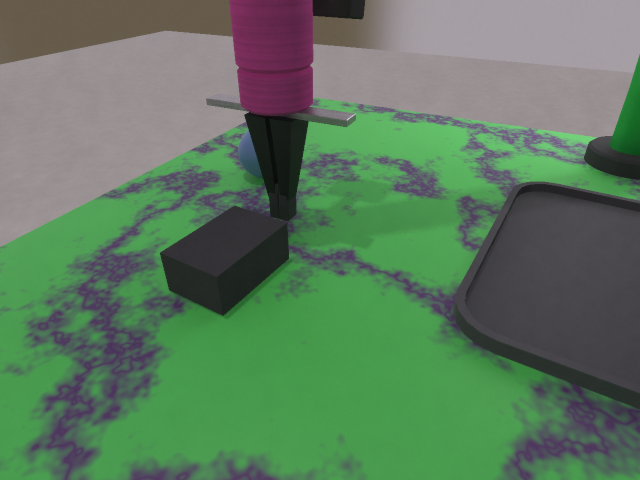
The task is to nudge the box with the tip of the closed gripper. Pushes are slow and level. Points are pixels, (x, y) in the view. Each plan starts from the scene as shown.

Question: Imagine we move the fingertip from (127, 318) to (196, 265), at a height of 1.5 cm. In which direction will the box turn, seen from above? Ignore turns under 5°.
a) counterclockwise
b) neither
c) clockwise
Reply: c

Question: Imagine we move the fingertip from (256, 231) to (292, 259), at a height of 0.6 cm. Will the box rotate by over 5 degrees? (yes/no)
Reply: yes

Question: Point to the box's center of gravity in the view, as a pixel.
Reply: (229, 255)

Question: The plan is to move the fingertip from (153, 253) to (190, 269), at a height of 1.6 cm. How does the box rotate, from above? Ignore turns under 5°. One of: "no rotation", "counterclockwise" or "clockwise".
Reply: counterclockwise

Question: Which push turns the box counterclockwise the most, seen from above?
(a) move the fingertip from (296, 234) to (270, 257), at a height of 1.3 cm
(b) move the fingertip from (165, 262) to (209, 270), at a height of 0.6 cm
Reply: (b)

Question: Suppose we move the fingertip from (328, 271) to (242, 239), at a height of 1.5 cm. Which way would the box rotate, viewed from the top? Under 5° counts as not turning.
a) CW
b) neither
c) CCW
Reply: c

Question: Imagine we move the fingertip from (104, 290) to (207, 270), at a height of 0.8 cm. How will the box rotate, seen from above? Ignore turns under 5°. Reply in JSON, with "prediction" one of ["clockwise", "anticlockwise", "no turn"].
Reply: {"prediction": "anticlockwise"}

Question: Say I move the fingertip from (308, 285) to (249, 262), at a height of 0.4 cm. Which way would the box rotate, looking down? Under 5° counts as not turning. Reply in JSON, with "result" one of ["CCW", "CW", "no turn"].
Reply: {"result": "CCW"}
